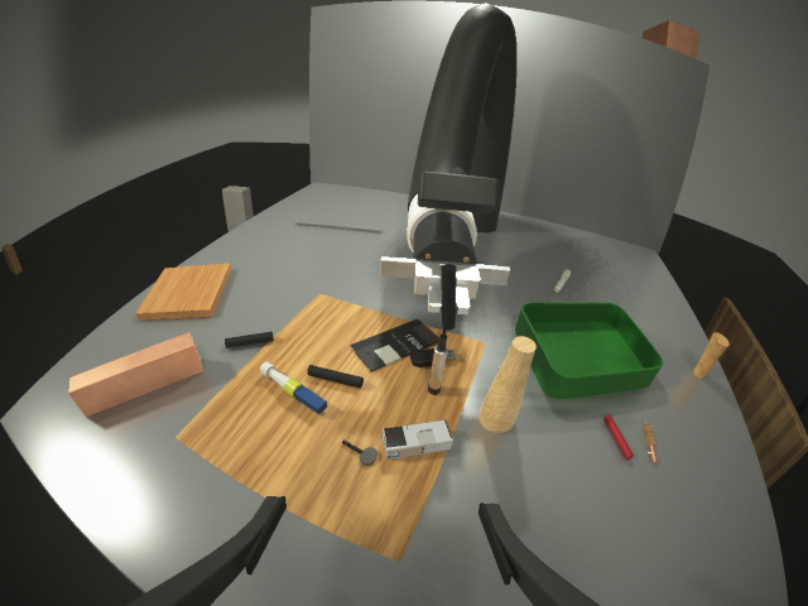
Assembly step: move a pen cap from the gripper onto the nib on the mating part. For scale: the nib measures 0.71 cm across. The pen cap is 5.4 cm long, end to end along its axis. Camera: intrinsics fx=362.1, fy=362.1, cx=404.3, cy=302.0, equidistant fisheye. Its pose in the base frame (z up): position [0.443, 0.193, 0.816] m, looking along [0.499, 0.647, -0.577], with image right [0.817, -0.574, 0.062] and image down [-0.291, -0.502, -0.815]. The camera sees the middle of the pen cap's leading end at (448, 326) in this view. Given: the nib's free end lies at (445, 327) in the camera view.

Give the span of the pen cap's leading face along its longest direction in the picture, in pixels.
13 px

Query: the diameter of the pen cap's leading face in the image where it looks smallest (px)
8 px

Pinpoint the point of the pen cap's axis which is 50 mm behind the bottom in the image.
(449, 272)

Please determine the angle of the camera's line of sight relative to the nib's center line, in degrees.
52°

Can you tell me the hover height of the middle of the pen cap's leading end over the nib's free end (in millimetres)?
1.8 mm

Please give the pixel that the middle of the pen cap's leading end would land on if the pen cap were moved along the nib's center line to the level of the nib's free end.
(448, 327)

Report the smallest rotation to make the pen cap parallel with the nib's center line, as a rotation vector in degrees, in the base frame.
[4, 6, 0]

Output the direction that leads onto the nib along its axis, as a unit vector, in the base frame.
[0.00, 0.00, -1.00]

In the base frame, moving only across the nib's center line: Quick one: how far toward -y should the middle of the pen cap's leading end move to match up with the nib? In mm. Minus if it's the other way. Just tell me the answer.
-1.7

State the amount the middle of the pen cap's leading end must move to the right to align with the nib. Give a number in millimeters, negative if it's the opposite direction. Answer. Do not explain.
-2.7

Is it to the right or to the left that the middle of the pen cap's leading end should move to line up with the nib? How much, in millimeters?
Left, 2.7 mm

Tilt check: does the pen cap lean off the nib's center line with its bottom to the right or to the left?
Right

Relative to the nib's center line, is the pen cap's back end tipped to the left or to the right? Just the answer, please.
Left
